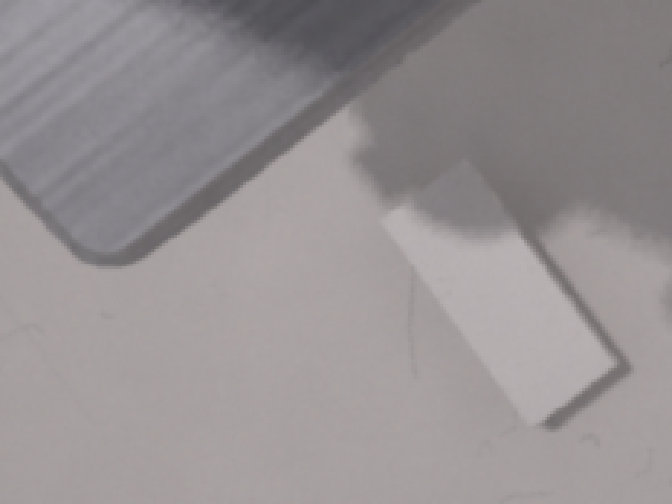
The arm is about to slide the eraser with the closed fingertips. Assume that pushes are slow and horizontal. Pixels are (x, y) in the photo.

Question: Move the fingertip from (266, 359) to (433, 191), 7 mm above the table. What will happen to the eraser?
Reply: It slides, and turns clockwise by about 25° (seen from above).
